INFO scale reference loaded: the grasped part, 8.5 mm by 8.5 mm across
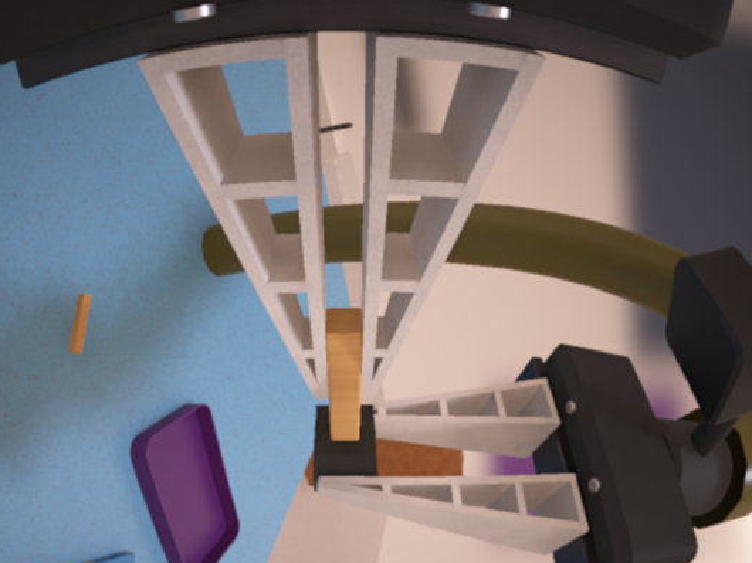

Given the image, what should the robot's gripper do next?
It's lined up and straight, so slide it straight in.
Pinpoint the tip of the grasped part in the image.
(344, 428)
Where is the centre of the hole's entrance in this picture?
(344, 428)
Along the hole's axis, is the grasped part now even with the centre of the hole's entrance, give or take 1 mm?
Yes
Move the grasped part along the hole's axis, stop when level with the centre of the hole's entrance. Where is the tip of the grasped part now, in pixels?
(344, 428)
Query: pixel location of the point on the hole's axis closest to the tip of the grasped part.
(344, 428)
